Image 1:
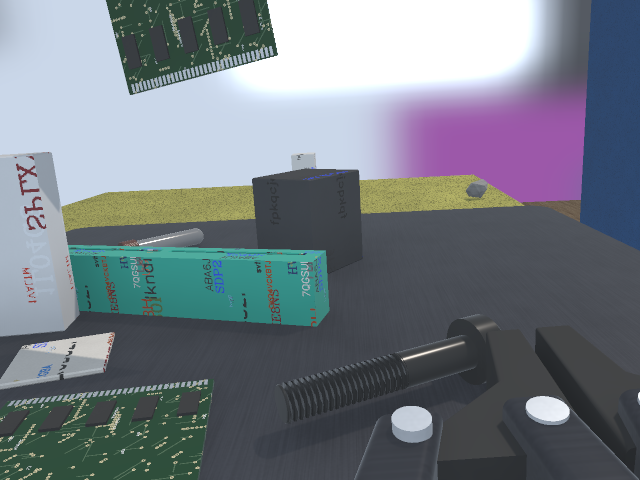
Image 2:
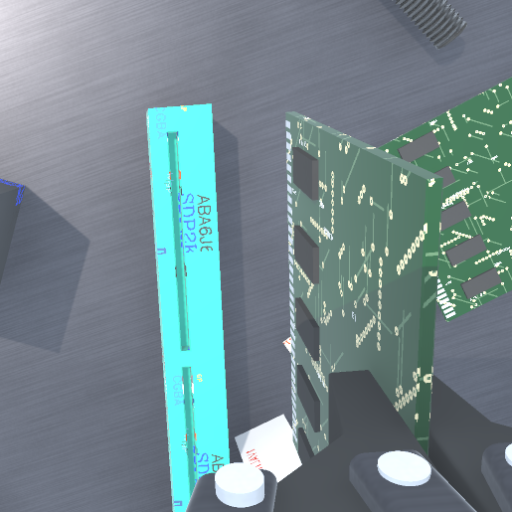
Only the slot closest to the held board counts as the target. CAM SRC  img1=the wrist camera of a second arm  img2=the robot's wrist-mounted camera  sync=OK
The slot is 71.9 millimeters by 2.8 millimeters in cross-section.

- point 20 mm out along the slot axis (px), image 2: (184, 254)
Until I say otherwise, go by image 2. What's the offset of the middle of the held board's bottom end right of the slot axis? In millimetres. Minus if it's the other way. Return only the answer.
17.3
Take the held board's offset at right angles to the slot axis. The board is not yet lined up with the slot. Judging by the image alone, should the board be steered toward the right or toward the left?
Toward the left
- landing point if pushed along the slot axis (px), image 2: (232, 237)
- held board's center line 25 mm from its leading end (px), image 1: (186, 14)
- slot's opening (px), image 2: (179, 244)
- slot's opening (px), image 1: (235, 252)
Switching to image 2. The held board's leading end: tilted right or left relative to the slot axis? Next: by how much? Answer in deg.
right, 1°
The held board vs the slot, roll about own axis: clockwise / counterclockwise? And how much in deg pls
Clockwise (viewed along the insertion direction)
counterclockwise, 1°
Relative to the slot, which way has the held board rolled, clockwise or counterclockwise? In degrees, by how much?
counterclockwise, 1°
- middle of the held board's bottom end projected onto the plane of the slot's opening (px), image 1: (220, 262)
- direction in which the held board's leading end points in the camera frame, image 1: [0.20, 0.97, 0.16]
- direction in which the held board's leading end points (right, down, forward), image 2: [0.02, -0.32, 0.95]
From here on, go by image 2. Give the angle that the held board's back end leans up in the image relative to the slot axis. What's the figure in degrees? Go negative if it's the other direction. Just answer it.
-9
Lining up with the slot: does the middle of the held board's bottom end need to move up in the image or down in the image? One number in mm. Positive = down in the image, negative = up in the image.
2.6
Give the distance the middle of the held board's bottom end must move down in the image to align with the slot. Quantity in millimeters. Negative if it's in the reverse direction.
2.6
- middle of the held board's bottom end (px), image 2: (293, 289)
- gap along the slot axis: 81.1 mm
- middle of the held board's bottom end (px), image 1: (200, 76)
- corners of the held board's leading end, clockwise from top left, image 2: (285, 119), (294, 119), (299, 434), (292, 434)
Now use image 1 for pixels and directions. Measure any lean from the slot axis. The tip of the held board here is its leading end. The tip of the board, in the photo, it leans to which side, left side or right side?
right
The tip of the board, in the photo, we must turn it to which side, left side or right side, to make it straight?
left
